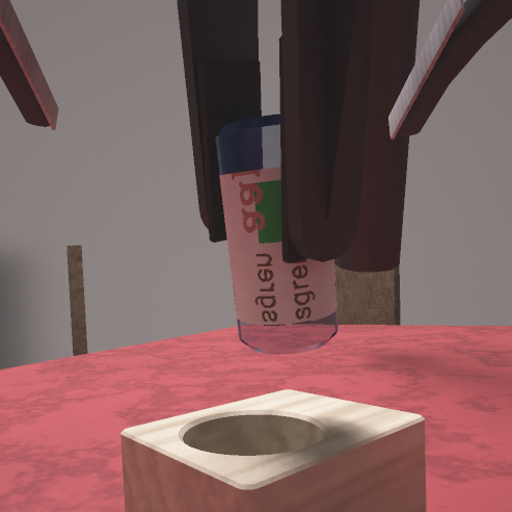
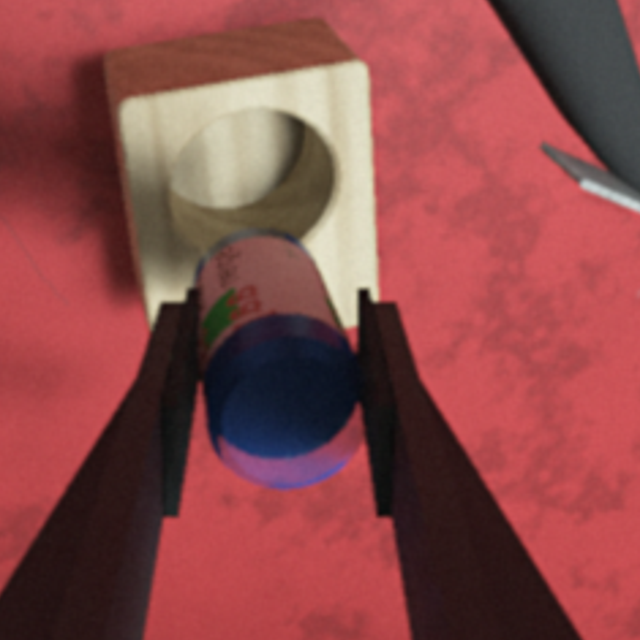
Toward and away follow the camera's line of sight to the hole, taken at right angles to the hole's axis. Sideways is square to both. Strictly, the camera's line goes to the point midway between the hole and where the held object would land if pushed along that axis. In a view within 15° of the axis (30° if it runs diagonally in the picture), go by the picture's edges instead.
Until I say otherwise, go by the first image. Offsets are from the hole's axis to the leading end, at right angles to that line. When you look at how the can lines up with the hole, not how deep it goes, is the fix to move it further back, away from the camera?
No

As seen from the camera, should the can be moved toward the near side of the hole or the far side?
near

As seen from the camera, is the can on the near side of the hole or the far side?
far

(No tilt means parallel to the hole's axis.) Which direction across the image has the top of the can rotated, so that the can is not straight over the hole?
Left

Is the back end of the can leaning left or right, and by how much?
Left, 4°

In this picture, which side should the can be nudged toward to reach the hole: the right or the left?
It should be nudged toward the left.

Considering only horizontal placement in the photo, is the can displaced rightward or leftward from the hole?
It's displaced rightward.

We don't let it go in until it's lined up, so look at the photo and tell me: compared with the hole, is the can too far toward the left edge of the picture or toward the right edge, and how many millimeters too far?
Toward the right edge, 9.0 mm

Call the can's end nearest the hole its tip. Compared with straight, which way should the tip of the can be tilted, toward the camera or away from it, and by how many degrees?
Toward the camera, 12°

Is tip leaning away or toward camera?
away
